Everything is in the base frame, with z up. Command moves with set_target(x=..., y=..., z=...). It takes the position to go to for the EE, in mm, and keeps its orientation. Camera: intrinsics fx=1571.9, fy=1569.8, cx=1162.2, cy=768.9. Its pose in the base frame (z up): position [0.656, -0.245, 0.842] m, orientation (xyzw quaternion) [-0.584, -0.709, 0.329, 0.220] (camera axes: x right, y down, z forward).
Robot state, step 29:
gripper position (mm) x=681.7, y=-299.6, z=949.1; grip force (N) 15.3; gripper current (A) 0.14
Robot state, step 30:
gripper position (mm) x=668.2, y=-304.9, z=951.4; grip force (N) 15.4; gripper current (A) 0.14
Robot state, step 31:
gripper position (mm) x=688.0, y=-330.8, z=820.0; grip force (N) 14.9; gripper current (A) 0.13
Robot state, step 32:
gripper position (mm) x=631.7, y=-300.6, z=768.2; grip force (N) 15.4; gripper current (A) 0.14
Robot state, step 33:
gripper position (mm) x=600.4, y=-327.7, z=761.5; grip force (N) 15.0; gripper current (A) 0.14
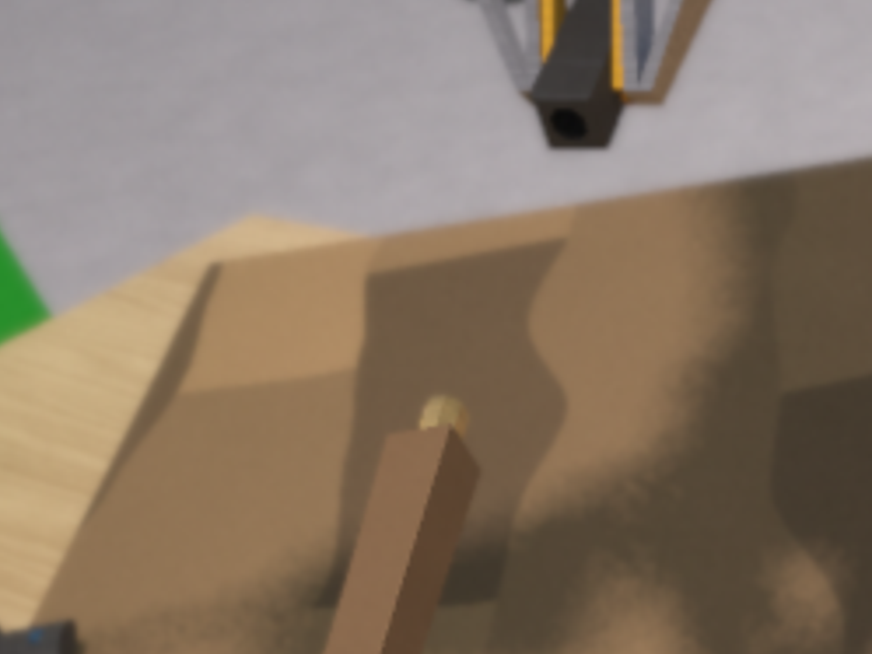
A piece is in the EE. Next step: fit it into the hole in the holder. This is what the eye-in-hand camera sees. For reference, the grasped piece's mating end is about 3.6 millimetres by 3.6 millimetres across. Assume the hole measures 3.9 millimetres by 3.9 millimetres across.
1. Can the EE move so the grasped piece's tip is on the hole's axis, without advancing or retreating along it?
set_target(x=600.4, y=-327.7, z=761.6)
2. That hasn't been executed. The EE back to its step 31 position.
set_target(x=688.0, y=-330.8, z=820.0)
